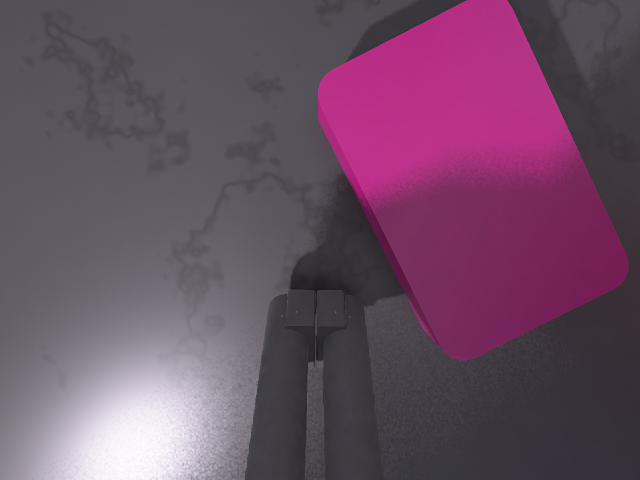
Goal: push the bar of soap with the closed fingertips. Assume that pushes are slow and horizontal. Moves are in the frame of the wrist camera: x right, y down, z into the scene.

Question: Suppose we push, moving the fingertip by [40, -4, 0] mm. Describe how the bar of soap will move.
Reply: It slides, and turns counterclockwise by about 25° (seen from above).

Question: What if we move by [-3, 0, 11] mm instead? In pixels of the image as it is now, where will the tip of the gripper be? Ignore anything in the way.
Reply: [308, 305]

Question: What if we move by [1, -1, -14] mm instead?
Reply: [318, 314]

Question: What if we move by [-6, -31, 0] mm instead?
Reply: [294, 206]
